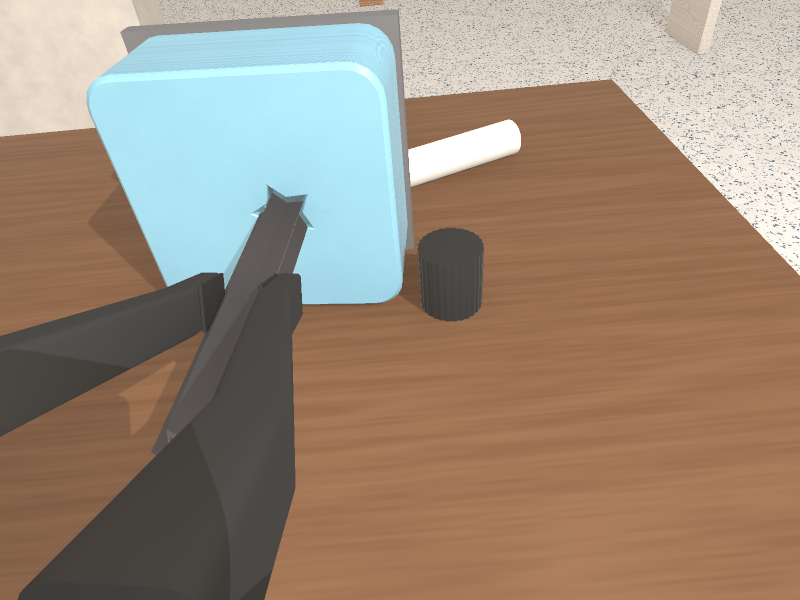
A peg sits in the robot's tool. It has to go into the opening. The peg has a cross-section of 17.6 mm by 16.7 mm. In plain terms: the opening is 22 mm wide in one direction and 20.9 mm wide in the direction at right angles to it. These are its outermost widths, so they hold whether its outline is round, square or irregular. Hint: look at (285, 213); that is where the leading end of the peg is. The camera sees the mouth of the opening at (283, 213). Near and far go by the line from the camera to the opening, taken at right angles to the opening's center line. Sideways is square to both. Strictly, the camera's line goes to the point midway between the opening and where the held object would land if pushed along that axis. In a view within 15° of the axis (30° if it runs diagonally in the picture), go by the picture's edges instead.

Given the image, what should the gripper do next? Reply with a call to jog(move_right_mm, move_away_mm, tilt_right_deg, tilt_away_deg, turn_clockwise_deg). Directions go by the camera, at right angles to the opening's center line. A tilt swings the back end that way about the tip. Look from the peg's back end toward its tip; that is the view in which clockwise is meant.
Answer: jog(-0.5, 0.3, 0, 0, -2)
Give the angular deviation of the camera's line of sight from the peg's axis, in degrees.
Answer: 35.6
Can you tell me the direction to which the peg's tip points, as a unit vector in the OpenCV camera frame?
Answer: [0.06, -0.66, 0.75]
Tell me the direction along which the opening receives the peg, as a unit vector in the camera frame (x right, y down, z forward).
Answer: [0.06, -0.66, 0.75]
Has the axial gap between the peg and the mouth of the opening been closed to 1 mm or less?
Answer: Yes
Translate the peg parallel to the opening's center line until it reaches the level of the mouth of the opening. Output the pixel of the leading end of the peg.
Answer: (285, 212)
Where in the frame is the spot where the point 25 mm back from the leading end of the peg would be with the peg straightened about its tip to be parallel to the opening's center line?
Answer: (268, 255)
